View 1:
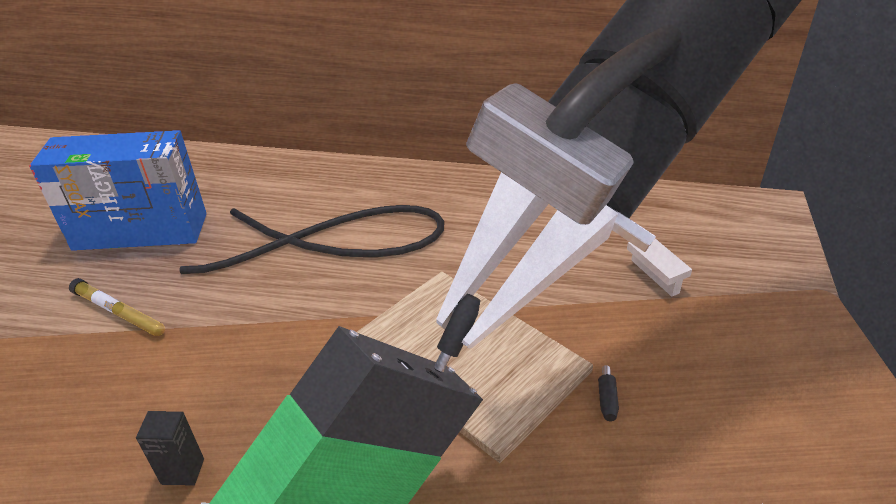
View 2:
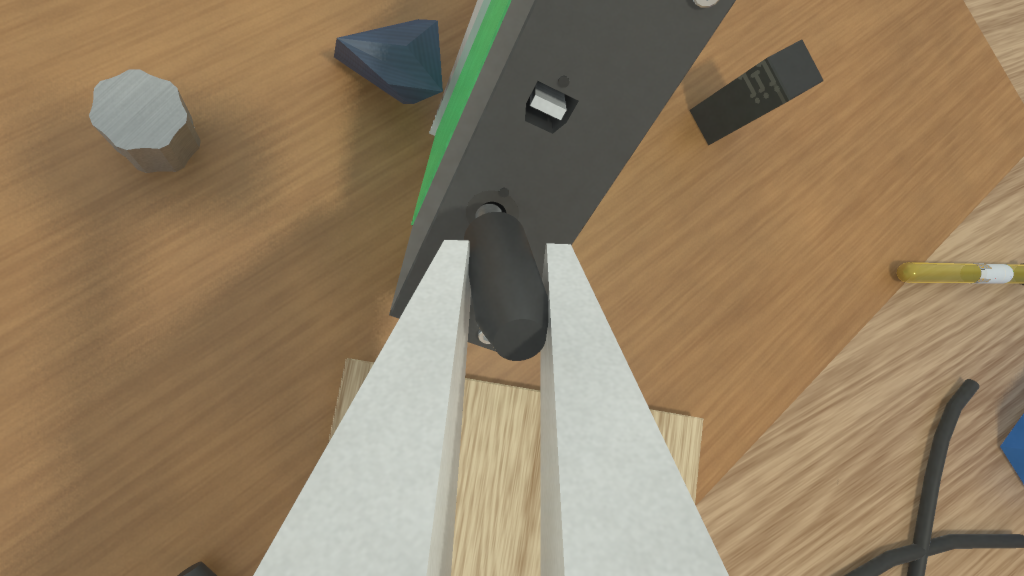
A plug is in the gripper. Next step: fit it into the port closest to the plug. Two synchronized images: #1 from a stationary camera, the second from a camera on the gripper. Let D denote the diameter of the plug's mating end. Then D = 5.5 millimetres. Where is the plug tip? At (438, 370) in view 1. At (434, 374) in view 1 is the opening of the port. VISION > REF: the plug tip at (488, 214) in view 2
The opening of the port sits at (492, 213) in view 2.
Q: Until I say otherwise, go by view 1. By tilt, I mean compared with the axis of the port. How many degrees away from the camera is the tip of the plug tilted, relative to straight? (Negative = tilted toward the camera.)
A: 6°

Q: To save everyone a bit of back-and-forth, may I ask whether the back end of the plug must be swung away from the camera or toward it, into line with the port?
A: Away

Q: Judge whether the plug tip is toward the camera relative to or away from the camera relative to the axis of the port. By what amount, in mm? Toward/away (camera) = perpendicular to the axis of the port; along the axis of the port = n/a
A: Toward, 2 mm

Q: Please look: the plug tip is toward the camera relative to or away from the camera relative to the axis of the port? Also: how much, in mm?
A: Toward, 2 mm
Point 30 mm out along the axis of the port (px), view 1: (468, 326)
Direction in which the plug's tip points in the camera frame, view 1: [-0.43, 0.89, 0.14]
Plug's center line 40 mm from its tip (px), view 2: (518, 334)
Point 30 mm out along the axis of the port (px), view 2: (484, 310)
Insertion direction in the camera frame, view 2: [0.02, -0.64, 0.77]
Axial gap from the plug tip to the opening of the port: 3 mm
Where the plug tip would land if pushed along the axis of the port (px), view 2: (489, 205)
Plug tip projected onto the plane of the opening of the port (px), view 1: (434, 375)
